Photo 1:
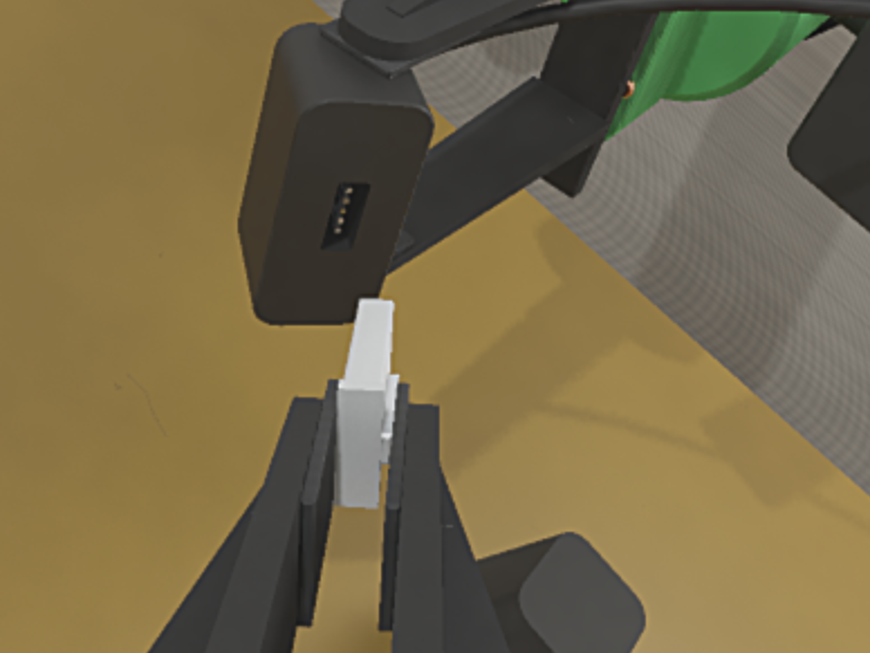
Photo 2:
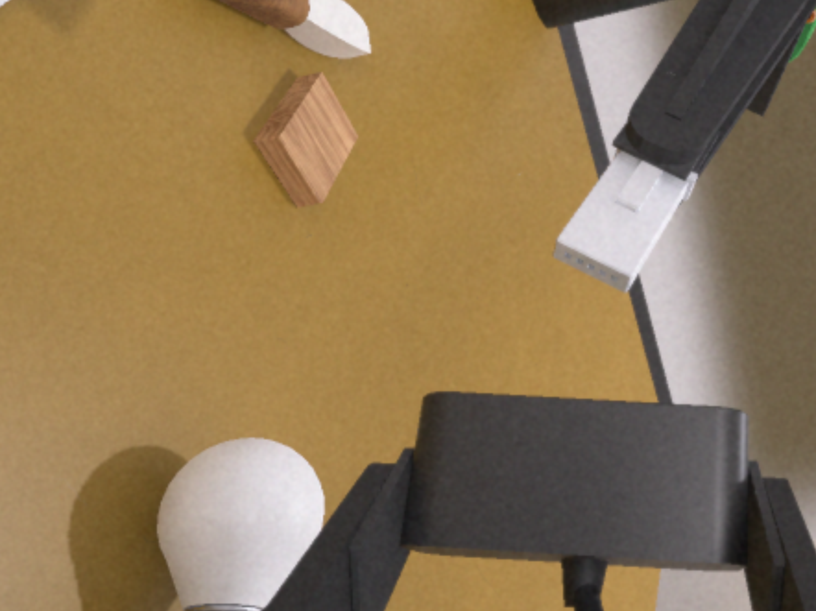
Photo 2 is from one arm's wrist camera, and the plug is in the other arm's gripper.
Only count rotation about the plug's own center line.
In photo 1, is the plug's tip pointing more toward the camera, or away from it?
Away
